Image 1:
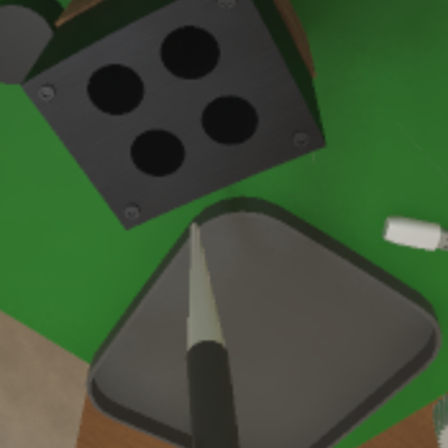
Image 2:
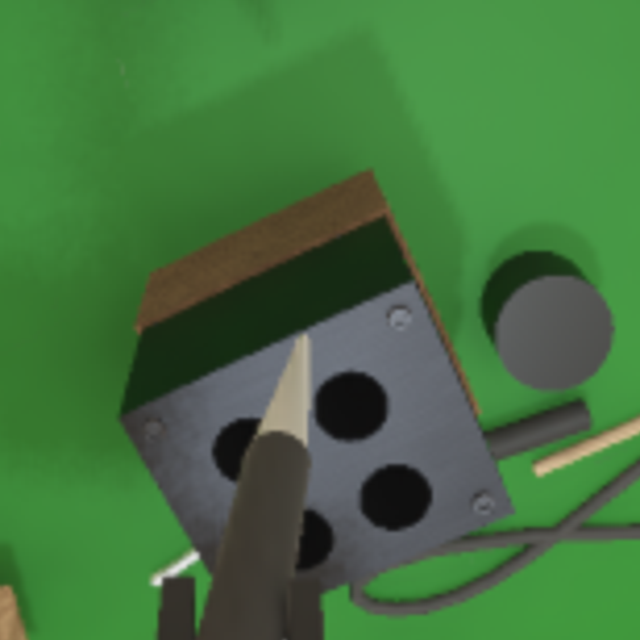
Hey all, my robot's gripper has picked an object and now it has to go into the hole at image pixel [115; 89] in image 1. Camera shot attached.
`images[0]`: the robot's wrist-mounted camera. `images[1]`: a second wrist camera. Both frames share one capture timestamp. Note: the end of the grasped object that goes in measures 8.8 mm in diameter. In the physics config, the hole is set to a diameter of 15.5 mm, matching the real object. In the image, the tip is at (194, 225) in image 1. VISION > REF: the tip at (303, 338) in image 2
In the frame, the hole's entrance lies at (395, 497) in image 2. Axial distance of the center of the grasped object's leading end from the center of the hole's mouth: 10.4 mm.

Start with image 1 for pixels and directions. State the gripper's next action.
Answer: Swing the object's tail end 6° to the left, pivoting on its tip. Shift the object 28.5 mm to the left and 32.5 mm nearer to the camera. Then guide it straight in.

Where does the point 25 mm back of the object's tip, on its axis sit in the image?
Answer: (199, 278)

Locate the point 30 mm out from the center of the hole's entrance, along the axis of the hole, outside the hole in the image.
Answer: (98, 138)

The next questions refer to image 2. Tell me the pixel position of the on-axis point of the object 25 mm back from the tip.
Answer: (293, 387)

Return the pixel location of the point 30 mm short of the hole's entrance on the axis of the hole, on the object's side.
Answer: (411, 571)

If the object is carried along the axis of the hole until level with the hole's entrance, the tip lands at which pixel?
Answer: (302, 320)

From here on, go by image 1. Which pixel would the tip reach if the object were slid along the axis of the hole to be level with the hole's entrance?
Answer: (196, 206)

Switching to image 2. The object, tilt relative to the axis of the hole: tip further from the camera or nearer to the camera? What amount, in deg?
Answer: 1° further
